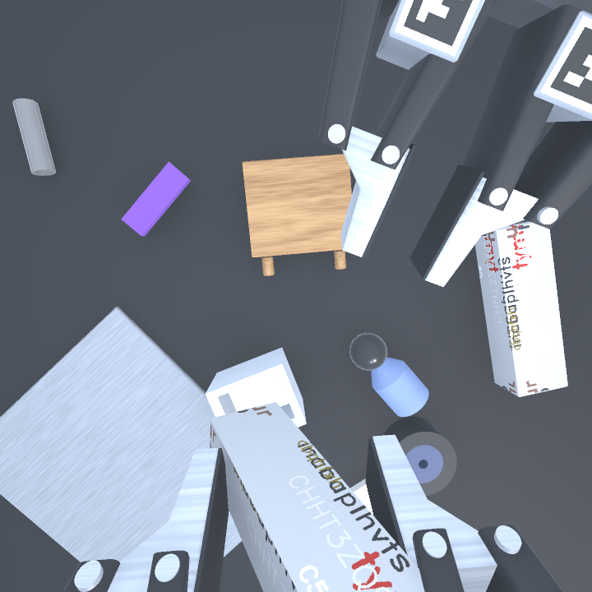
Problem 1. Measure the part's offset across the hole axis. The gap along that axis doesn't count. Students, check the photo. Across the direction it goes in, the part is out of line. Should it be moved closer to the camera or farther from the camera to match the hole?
Farther

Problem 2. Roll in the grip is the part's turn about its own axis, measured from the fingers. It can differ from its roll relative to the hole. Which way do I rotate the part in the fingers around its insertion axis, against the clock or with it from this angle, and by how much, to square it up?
Against the clock, 7°

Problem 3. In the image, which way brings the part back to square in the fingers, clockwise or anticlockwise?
anticlockwise

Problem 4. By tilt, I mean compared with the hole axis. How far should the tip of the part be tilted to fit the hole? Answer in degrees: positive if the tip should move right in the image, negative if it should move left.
+28°

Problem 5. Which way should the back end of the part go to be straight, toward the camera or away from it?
Toward the camera, by 5°.

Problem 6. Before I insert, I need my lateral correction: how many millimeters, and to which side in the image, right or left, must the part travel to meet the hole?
3.2 mm, right

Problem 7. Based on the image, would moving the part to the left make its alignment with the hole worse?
Yes

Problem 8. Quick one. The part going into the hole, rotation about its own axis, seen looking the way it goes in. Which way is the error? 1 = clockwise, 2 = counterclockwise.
1

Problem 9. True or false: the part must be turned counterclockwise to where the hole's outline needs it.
True
